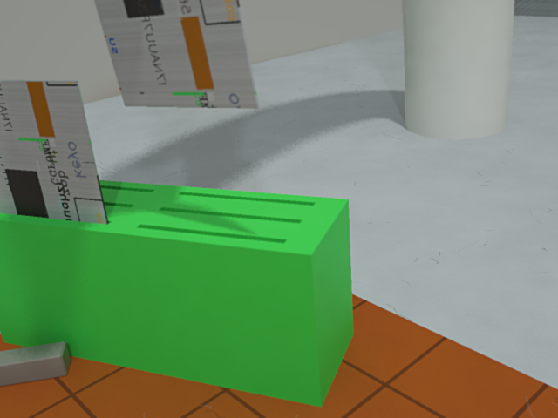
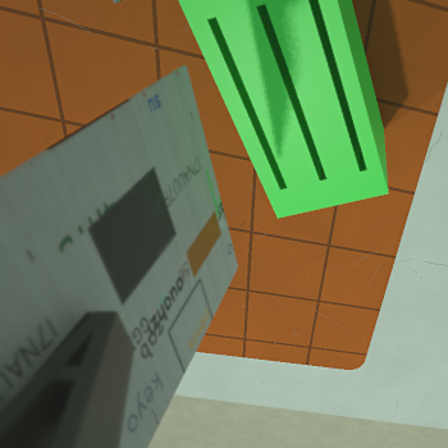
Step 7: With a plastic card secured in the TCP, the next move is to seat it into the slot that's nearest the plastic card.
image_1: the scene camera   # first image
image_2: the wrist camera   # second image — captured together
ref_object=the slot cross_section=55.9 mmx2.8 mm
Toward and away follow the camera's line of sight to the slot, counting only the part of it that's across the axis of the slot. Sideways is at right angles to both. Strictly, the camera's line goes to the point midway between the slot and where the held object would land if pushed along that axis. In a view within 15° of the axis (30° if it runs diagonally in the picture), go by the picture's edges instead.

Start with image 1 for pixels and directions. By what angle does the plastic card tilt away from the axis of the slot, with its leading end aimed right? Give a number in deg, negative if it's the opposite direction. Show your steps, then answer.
Leading end at [186, 107]
20 mm back along its center line: [170, 41]
If it were straight, that would be at [177, 40]
The difference has a component of 6.6 px left
At about 3.46 px/mm, that's 6.6 / 3.46 = 1.9 mm
Its tail end leans asin(1.9 / 20) = 5° that way, so its leading end points right
=> 5
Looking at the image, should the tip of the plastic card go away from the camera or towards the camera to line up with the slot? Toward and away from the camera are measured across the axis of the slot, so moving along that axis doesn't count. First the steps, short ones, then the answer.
Image 1: leading end at [186, 107], slot at [208, 233]
Image 2: leading end at [214, 179], slot at [251, 113]
Let g be the gap along the axis, d the offset away from image 1's camera, and s the offset to the right in image 1
s ≈ -1.1 mm
In image 1 it looks 39.1 mm out along the axis: 0.9 g + 0.43 d = 39.1
In image 2 it looks 19.2 mm out along the axis: 0.4 g - 0.89 d + 0.21 s = 19.2
Solving: g = 44.4 mm, d = -1.9 mm
=> Away
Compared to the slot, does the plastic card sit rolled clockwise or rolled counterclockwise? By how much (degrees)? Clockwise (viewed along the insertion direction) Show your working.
Across its leading end, its midline runs from [128, 106] to [254, 108]
Matched to the slot, that would run from [118, 111] to [263, 102]
So it's rolled about 12° clockwise
=> 12 degrees clockwise
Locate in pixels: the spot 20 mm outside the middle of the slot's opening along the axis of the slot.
[200, 178]
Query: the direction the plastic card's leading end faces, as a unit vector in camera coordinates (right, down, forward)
[0.17, 0.89, 0.42]
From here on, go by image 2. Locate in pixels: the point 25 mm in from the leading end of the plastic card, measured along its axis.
[178, 225]
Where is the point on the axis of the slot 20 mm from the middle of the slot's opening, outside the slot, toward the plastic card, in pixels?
[240, 138]
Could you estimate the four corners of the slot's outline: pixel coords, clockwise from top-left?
[206, 19], [215, 17], [287, 188], [280, 189]
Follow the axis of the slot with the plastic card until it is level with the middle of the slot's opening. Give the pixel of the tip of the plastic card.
[245, 115]
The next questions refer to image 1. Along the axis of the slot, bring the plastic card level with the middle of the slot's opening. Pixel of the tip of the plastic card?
[205, 236]
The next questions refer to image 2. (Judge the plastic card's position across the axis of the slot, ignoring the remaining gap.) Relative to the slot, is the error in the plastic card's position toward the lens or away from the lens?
Away from the lens
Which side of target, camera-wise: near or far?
Far.
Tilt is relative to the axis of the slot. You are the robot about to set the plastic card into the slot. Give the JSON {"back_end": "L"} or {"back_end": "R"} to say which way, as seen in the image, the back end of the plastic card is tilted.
{"back_end": "L"}
